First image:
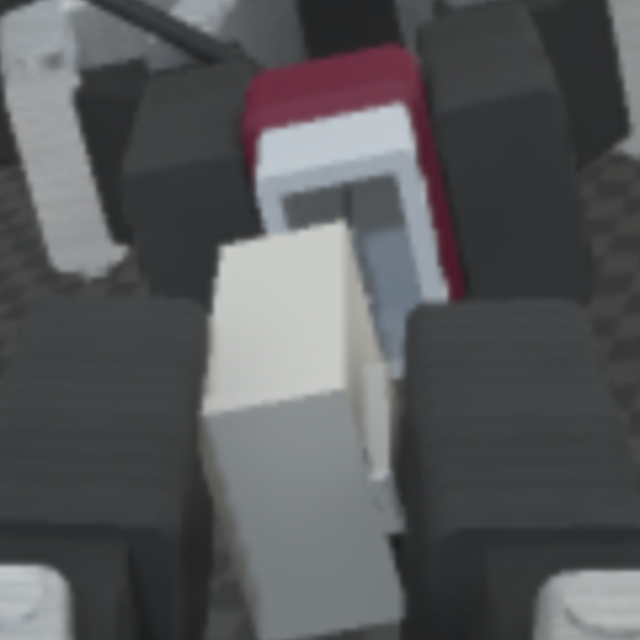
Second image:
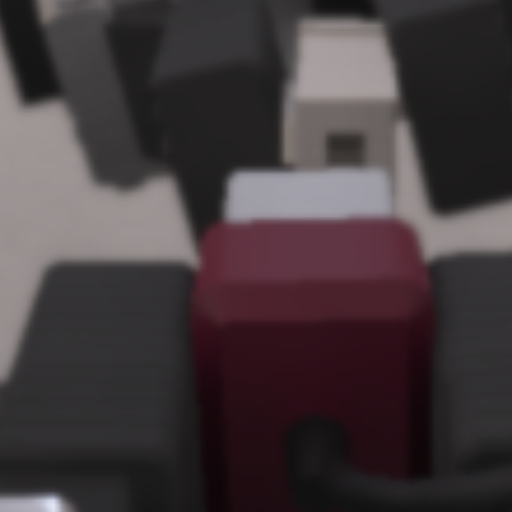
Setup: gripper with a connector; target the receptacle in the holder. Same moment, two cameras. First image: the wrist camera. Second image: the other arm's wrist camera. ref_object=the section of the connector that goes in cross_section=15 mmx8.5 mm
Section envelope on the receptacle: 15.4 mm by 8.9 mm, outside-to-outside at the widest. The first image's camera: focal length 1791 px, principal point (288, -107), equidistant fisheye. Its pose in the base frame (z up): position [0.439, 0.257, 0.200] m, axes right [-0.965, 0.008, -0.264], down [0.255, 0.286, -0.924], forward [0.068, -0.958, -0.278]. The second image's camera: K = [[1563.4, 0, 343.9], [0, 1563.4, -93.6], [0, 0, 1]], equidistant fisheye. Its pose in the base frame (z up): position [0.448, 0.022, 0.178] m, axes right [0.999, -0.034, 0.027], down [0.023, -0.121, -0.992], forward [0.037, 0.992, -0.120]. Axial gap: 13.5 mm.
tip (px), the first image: (310, 326)
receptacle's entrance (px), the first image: (358, 275)
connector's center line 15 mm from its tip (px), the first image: (305, 440)
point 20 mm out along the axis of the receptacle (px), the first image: (365, 397)
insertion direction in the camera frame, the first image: [0.01, -0.20, 0.98]
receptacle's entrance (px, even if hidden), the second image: (311, 282)
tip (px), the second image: (345, 183)
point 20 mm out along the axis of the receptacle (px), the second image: (309, 186)
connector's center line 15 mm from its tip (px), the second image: (344, 129)
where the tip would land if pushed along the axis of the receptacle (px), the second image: (351, 249)
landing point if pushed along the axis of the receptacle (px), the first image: (310, 250)

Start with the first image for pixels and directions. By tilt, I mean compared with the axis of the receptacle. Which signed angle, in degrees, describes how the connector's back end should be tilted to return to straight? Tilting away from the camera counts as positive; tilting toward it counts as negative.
-2.5°

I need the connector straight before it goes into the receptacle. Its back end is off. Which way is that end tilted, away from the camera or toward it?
Away from the camera.

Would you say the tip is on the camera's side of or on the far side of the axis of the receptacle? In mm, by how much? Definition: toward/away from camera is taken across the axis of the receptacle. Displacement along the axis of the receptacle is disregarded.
2.2 mm to the camera's side

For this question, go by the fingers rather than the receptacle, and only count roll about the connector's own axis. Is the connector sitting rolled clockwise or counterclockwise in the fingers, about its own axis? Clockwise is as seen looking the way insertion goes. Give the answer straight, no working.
counterclockwise

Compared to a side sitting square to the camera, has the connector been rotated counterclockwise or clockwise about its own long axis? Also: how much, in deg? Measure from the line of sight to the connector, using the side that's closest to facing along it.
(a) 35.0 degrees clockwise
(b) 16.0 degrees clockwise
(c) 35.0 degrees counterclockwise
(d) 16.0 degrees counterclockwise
d

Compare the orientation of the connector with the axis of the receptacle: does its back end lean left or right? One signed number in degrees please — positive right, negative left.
-1.0

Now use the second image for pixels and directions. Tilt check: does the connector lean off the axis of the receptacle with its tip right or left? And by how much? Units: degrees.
1.4 degrees left

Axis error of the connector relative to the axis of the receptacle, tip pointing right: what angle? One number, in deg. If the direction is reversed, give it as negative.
-1.4
